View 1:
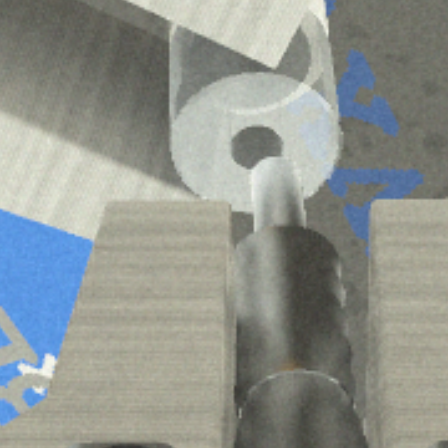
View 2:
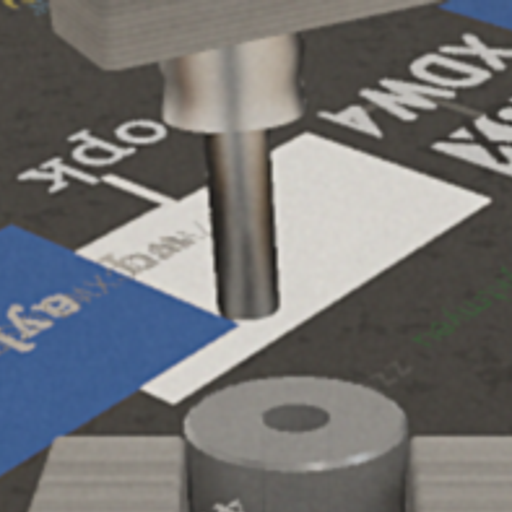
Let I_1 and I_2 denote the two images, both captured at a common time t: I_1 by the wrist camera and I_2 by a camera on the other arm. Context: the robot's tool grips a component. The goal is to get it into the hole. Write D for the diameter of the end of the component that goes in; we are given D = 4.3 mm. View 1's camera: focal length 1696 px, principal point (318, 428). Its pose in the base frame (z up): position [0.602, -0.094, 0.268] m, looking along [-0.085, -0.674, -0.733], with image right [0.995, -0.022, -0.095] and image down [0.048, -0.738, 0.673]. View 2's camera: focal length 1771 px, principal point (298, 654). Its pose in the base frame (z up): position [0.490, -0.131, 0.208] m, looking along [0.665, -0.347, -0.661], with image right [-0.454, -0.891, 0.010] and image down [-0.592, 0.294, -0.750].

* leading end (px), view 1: (275, 176)
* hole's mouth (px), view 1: (256, 147)
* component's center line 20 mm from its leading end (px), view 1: (288, 324)
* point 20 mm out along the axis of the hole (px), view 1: (267, 294)
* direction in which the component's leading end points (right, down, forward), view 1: [-0.07, -0.68, 0.73]
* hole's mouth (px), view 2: (295, 417)
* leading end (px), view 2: (248, 309)
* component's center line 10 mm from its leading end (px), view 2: (238, 162)
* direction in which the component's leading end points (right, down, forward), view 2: [0.05, 0.84, 0.54]
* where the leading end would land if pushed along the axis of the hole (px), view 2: (251, 418)
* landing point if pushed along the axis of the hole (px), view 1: (270, 121)

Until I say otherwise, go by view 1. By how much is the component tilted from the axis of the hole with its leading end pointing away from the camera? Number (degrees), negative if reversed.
3

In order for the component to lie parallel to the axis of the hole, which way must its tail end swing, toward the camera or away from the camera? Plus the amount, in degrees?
away, 3 degrees

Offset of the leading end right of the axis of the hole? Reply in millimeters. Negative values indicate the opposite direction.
1

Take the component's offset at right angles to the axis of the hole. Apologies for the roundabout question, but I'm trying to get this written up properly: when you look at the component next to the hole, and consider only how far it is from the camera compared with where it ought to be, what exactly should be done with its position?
Move it farther from the camera
